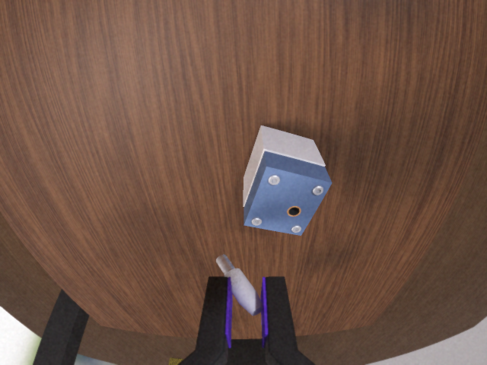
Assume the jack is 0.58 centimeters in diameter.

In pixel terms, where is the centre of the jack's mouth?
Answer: (294, 211)
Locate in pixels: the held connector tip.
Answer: (220, 257)
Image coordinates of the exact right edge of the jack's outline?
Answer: (299, 211)
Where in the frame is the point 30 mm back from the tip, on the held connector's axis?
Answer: (256, 309)
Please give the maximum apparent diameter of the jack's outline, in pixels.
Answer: 11 px
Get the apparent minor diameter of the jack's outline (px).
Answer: 8 px
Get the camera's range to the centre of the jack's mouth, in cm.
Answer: 13.3 cm
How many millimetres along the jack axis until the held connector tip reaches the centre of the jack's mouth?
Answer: 26.4 mm
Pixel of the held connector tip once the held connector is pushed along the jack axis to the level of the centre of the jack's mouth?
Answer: (224, 217)
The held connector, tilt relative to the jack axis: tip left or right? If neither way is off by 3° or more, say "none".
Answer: left
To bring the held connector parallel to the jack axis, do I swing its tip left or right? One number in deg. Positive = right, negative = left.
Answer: 31
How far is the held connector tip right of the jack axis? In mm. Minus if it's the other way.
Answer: -36.5
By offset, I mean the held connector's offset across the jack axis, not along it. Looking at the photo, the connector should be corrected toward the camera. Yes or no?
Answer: Yes
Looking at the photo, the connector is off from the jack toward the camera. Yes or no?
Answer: No
